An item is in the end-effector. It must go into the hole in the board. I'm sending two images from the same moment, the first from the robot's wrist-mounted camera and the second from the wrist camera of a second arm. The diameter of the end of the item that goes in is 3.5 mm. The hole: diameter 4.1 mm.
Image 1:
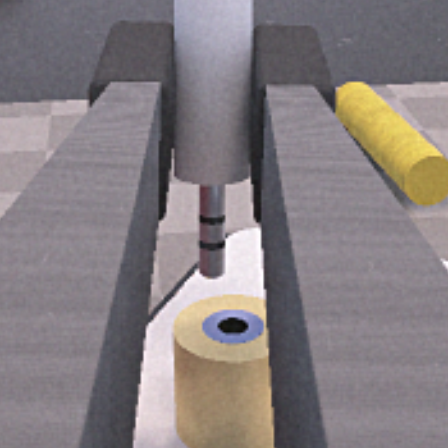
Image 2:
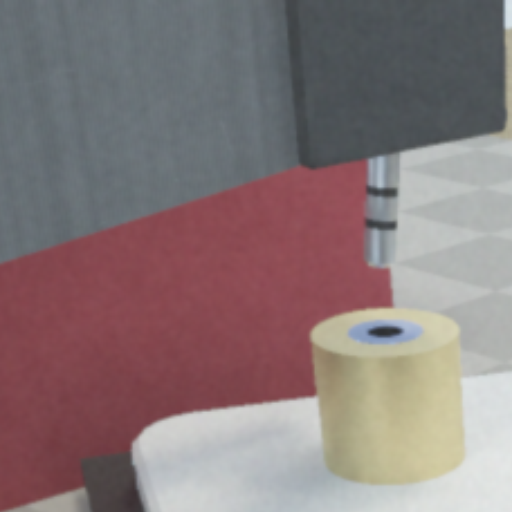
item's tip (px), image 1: (211, 275)
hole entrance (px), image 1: (233, 326)
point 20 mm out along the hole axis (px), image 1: (232, 189)
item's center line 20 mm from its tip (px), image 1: (212, 129)
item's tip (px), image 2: (379, 265)
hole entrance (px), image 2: (385, 331)
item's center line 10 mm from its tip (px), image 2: (383, 172)
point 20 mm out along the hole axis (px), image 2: (370, 147)
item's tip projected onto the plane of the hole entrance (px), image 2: (383, 322)
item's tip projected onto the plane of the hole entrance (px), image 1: (212, 318)
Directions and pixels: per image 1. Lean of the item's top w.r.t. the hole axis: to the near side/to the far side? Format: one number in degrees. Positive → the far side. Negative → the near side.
+7.8
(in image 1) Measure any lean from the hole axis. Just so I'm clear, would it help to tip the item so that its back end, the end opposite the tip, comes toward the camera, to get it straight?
Yes
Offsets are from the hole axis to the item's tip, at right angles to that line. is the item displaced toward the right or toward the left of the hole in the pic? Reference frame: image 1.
toward the left
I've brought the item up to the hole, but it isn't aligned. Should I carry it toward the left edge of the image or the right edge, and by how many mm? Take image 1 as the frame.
The right edge, 3 mm
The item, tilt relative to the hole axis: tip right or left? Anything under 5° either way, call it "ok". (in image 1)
ok
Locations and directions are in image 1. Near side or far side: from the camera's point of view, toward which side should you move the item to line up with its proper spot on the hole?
Near side
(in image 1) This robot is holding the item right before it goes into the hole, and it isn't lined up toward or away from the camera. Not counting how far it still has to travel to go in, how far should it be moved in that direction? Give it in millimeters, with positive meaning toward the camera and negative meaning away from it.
+2 mm
